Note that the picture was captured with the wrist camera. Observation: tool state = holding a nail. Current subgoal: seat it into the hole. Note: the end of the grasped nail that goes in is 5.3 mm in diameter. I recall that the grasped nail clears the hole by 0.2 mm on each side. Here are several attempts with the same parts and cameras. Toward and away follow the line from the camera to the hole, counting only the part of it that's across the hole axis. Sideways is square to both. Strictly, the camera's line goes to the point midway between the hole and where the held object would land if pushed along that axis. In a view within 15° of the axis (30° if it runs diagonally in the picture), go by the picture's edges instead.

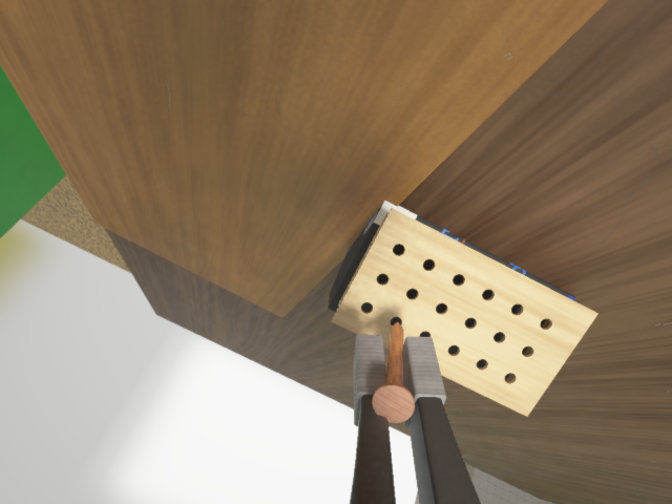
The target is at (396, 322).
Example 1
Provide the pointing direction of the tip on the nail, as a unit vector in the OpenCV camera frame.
[0.20, -0.19, 0.96]

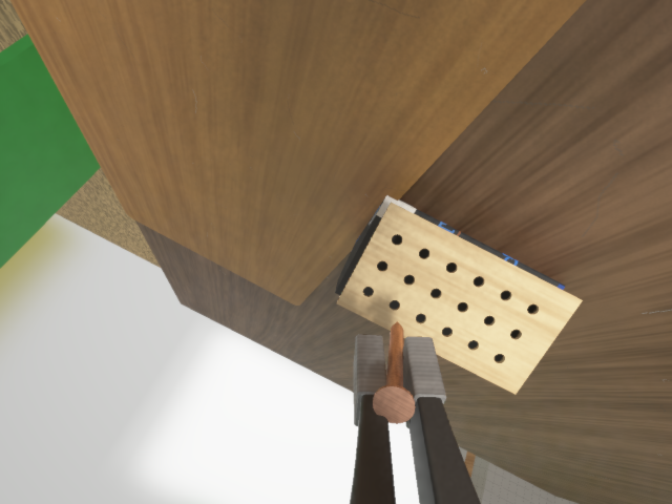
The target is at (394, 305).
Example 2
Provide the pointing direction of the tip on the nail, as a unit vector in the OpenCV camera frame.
[0.20, -0.20, 0.96]

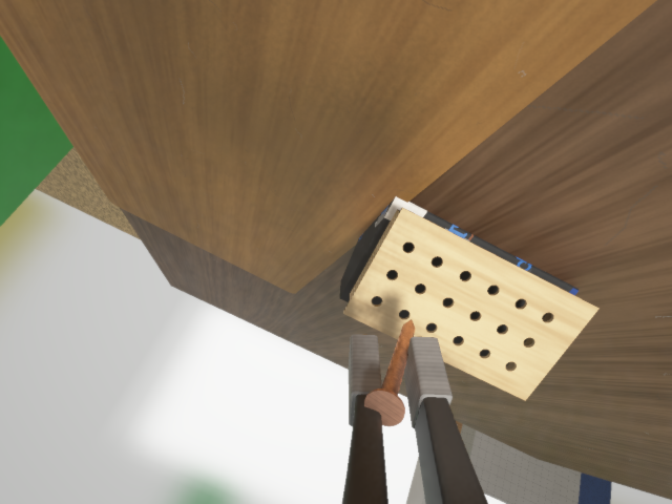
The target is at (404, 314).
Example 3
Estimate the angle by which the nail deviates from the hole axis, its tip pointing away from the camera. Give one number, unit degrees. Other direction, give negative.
7
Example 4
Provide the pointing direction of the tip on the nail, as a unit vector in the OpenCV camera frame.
[0.34, -0.25, 0.91]

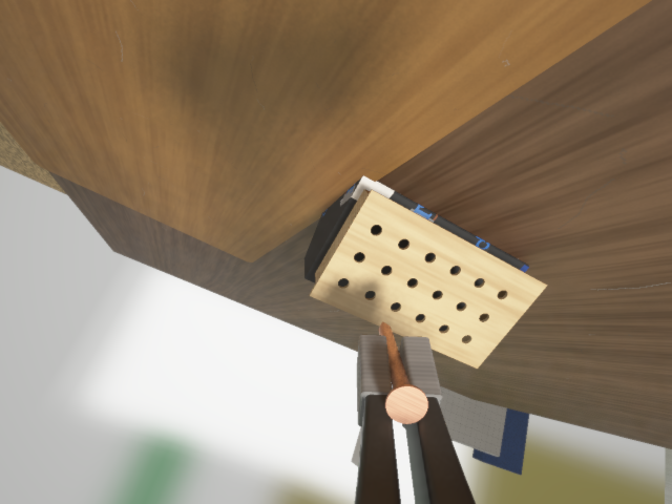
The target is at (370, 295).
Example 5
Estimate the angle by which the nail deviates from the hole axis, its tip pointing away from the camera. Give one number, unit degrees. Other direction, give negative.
13
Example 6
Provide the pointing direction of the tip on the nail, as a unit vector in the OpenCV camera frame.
[0.03, -0.19, 0.98]

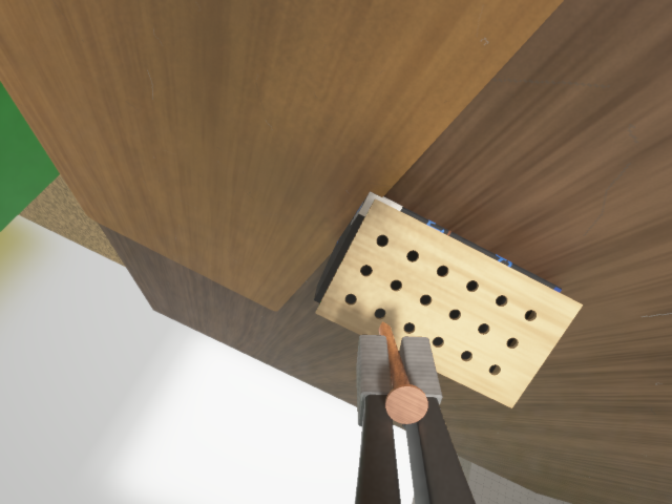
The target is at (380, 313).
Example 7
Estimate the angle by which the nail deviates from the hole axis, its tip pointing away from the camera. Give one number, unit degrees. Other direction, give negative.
0
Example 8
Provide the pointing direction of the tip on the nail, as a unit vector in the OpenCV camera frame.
[0.03, -0.19, 0.98]

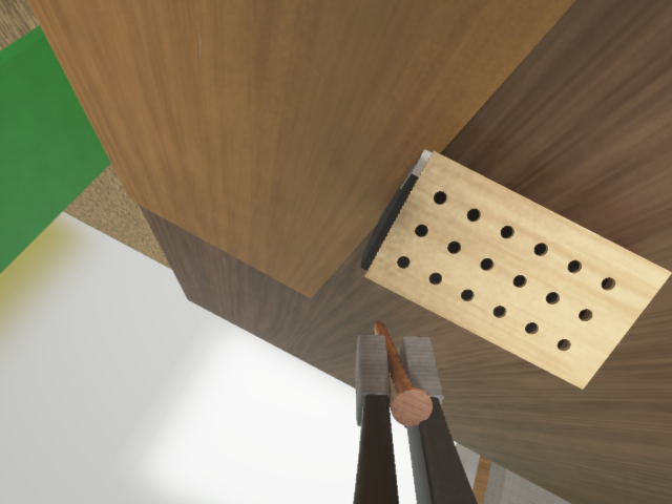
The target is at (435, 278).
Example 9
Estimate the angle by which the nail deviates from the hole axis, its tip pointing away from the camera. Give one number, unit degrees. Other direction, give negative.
-5
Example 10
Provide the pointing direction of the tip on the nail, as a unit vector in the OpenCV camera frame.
[-0.04, -0.22, 0.97]

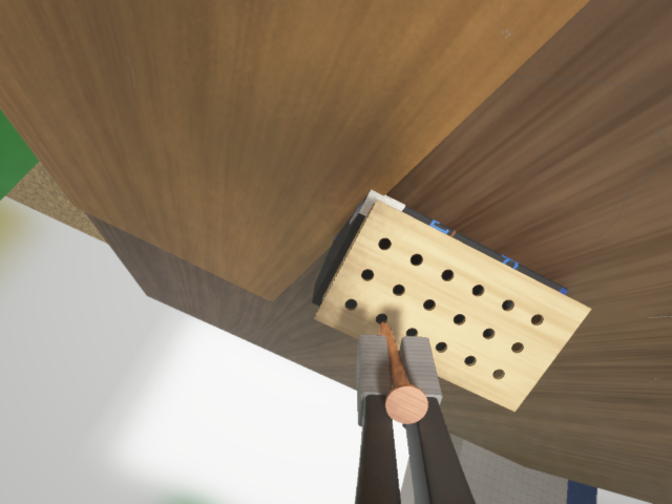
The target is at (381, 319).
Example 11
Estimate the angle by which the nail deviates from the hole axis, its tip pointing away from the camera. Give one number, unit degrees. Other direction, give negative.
3
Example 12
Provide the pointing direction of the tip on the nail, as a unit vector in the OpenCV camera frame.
[0.03, -0.19, 0.98]

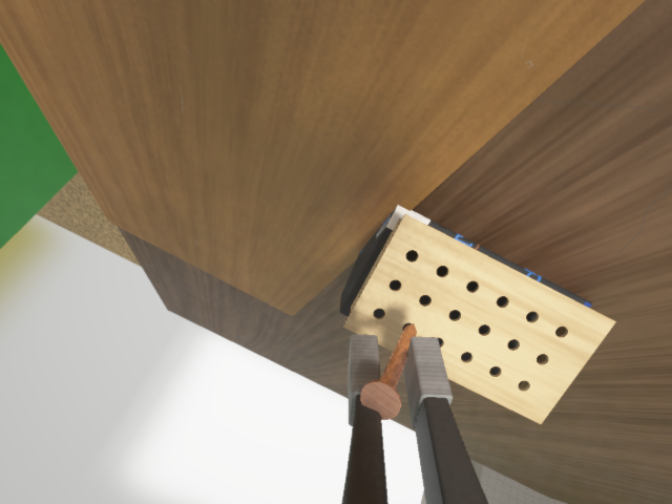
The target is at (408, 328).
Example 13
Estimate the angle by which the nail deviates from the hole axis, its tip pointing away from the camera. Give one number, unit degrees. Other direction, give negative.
8
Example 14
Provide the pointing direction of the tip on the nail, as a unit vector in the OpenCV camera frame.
[0.38, -0.18, 0.91]
